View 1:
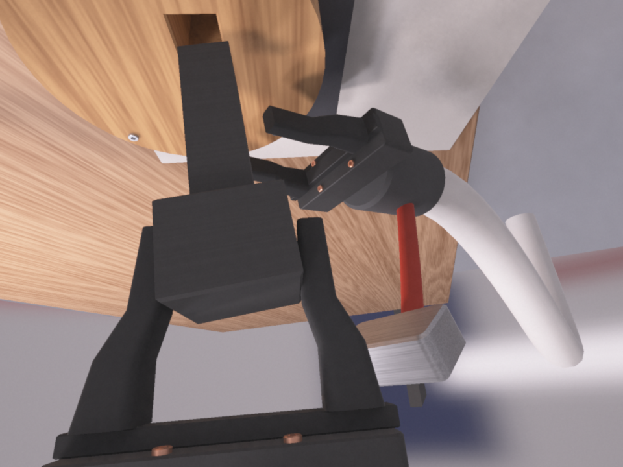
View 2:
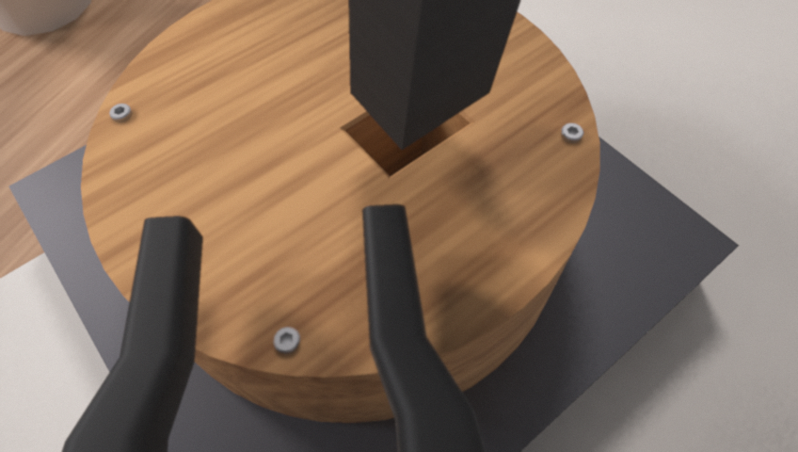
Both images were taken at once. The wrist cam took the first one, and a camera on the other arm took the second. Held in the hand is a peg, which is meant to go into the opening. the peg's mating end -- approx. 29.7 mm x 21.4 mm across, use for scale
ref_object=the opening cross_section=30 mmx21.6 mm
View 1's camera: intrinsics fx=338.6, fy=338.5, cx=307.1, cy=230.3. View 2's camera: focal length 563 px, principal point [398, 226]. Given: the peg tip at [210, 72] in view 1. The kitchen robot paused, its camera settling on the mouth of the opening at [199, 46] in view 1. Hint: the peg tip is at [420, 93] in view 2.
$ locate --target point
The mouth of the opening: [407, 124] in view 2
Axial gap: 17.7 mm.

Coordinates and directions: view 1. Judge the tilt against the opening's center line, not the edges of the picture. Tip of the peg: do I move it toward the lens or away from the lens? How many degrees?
Toward the lens, 2.6°
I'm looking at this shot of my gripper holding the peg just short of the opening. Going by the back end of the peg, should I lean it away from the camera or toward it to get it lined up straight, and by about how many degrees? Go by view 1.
Away from the camera, 2.6°
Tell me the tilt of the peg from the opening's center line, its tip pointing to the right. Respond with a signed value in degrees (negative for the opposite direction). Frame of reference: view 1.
-7.2
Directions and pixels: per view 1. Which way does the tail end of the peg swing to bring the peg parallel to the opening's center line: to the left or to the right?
left
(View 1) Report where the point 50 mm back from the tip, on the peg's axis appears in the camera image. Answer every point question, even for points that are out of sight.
[222, 161]
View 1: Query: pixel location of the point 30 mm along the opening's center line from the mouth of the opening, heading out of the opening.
[196, 93]
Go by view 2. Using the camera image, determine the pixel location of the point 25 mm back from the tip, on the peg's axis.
[432, 21]
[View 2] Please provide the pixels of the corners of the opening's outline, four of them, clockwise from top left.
[343, 128], [422, 79], [470, 121], [390, 174]
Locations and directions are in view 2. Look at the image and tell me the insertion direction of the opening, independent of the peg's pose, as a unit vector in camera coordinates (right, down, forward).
[0.02, 0.51, 0.86]
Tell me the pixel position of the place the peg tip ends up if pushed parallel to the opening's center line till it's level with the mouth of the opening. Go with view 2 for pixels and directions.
[420, 136]
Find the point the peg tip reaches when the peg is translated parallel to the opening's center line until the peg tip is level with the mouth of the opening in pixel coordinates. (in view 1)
[212, 45]
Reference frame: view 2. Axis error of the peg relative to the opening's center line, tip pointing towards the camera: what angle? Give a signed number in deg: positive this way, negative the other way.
-5.6
